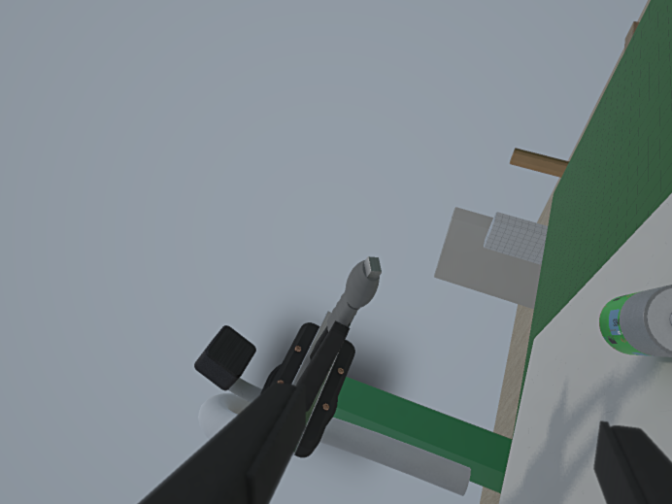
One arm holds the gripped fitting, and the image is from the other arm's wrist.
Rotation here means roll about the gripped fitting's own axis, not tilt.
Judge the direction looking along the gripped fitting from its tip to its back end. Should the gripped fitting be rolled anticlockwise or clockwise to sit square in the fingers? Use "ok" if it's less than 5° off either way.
clockwise
